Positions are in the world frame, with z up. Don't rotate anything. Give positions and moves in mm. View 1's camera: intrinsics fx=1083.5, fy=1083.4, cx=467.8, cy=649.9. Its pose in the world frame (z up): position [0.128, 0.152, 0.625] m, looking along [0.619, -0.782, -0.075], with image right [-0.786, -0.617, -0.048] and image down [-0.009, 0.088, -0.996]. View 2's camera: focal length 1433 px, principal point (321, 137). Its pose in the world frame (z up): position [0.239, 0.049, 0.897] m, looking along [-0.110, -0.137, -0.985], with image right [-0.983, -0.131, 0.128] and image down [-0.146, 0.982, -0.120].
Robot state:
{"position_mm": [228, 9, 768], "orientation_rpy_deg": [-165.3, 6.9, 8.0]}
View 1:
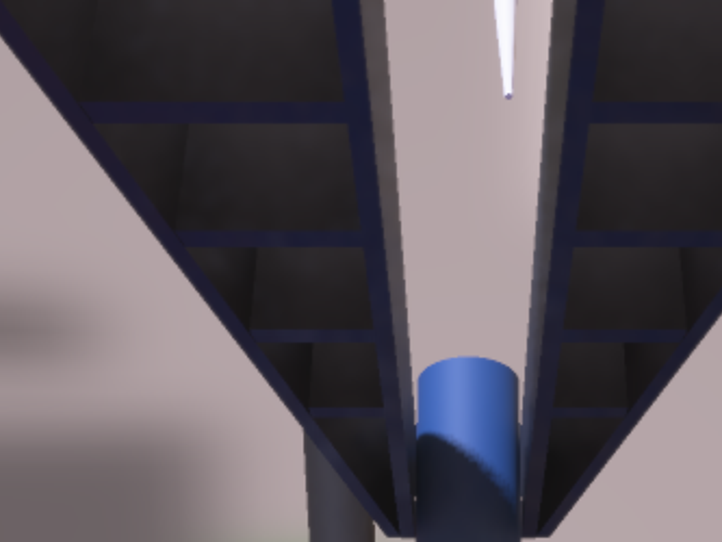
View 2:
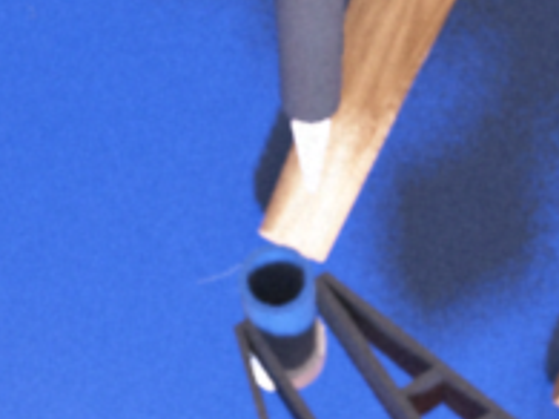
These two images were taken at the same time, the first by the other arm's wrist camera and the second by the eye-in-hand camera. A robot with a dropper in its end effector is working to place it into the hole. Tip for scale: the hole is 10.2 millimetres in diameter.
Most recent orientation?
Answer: [-165.3, 6.9, 8.0]
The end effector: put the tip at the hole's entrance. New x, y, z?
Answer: [228, 21, 728]
